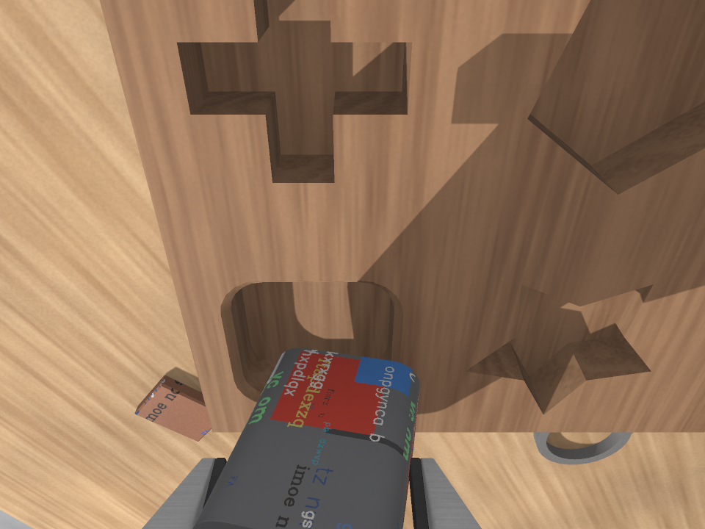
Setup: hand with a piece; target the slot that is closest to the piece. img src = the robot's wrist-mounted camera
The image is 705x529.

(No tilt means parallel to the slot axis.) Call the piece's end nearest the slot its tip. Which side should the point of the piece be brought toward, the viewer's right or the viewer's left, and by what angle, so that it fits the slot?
The viewer's left, 12°
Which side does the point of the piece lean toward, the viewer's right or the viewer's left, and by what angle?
The viewer's right, 12°
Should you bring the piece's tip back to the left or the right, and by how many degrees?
The left, 12°
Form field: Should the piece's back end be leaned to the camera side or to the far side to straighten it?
The back end should be leaned 4° to the far side.
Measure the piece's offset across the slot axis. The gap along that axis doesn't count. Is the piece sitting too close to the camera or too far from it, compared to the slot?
Too far
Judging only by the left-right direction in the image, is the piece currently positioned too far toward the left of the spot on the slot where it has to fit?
No
